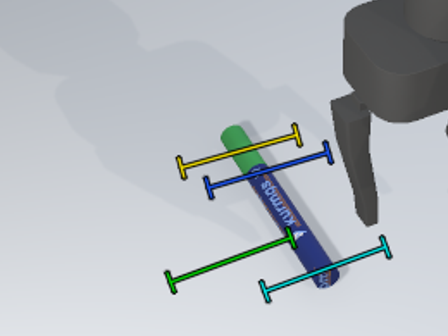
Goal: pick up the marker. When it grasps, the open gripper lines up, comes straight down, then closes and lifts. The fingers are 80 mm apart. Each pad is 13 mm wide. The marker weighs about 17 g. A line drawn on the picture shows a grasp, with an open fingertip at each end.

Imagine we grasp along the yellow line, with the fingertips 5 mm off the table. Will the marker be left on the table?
No
